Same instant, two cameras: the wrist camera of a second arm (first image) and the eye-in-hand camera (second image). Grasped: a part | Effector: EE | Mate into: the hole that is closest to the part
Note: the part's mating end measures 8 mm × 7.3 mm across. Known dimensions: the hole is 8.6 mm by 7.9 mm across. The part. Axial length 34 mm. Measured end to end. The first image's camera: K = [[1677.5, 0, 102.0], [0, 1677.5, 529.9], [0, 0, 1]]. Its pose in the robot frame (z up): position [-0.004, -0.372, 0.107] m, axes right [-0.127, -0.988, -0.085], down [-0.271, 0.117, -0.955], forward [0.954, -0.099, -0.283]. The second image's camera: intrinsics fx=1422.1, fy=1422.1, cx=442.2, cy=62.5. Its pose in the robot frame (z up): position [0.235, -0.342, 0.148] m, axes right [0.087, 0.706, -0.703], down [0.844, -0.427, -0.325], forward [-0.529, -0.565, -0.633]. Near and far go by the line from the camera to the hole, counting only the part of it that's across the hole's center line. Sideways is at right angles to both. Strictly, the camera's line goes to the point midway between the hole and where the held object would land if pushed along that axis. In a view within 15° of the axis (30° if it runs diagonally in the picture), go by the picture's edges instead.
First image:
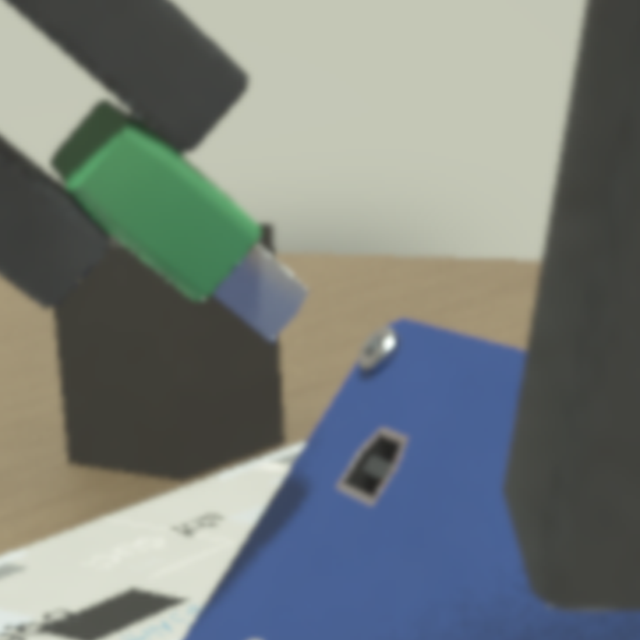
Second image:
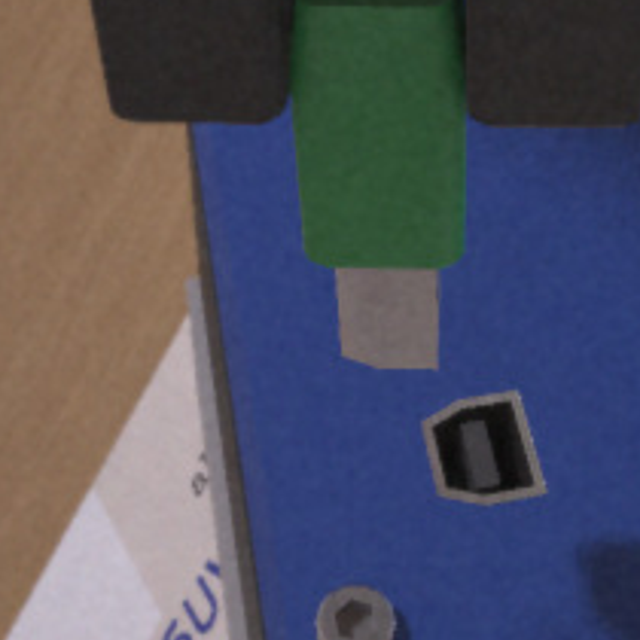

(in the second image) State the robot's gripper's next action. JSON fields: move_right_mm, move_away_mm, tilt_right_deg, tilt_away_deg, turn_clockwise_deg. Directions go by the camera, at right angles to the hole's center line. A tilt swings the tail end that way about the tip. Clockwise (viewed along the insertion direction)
{"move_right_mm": 9.0, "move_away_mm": 3.0, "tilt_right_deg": 6, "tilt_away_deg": -11, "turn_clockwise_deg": -15}
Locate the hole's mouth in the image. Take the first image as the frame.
(374, 464)
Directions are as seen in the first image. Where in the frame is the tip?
(280, 305)
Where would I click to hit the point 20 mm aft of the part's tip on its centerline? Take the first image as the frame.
(171, 213)
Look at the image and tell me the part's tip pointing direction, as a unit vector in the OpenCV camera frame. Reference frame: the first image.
[0.68, 0.44, 0.59]
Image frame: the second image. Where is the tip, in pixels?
(391, 331)
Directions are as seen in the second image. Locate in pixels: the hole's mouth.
(481, 449)
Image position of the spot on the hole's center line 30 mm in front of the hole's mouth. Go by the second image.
(521, 269)
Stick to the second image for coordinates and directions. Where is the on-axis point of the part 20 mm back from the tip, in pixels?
(384, 133)
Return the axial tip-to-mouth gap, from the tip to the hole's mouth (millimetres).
23.1
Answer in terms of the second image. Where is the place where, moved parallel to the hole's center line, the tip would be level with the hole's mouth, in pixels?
(377, 463)
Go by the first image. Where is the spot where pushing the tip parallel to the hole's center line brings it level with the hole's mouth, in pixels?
(416, 401)
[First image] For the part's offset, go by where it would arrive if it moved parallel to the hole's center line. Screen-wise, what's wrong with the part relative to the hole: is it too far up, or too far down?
It's too far up on the screen.
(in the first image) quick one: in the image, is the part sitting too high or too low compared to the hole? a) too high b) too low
a
